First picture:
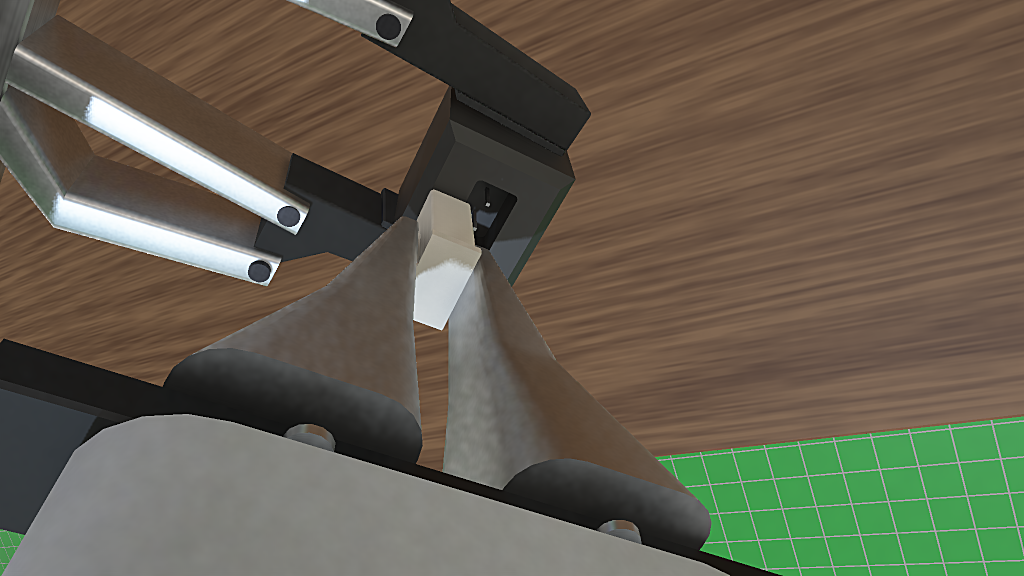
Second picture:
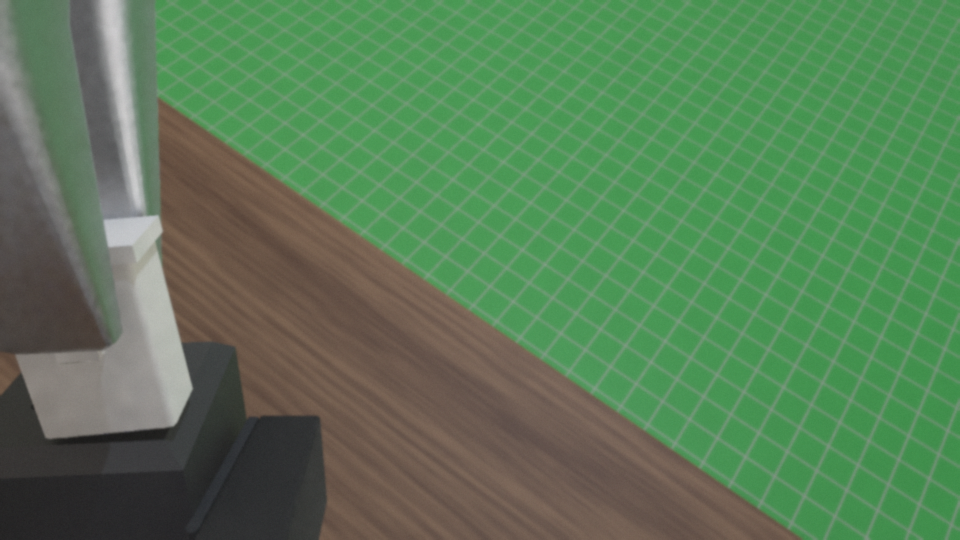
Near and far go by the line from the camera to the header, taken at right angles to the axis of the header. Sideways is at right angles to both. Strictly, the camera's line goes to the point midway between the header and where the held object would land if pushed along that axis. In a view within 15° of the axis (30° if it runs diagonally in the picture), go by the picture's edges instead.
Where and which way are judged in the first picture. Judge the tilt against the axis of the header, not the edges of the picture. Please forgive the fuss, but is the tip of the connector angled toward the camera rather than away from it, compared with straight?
No

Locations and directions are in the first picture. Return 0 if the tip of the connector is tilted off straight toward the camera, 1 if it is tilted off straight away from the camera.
1

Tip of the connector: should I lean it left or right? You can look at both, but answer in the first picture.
Right.

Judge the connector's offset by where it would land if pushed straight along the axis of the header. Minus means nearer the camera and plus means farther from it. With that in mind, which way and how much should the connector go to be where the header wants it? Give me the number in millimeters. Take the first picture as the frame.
-1.5 mm

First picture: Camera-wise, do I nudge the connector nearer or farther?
nearer

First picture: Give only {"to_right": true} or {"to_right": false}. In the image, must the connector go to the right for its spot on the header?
{"to_right": true}
